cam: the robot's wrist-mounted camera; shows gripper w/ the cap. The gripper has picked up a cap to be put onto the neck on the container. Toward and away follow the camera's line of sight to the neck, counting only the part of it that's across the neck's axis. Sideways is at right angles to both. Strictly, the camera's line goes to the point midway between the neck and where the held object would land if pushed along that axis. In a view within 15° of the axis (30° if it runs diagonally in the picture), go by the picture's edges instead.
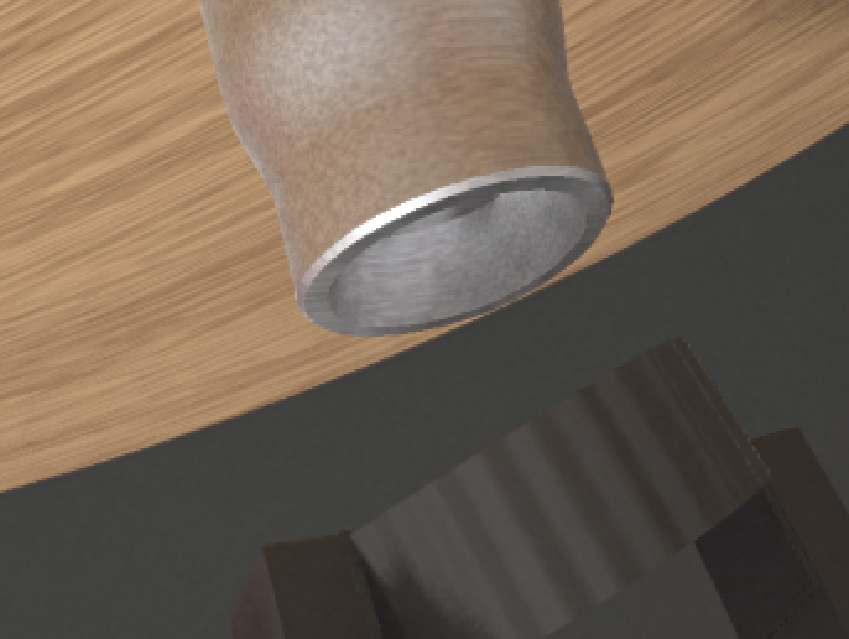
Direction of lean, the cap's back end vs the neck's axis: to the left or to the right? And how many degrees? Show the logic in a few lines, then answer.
Leading end at [503, 462]
10 mm back along its center line: [550, 546]
If it were straight, that would be at [526, 556]
The difference has a component of 26.3 px to the right
At about 10.62 px/mm, that's 26.3 / 10.62 = 2.5 mm
Its back end leans asin(2.5 / 10) = 14° that way, so its leading end points to the left
Final answer: 14 degrees right

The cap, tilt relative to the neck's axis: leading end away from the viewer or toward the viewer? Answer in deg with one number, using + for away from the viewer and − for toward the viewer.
-9
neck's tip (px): [459, 264]
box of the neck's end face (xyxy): [304, 175, 608, 336]
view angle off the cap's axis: 85 degrees
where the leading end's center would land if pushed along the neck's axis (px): [450, 266]
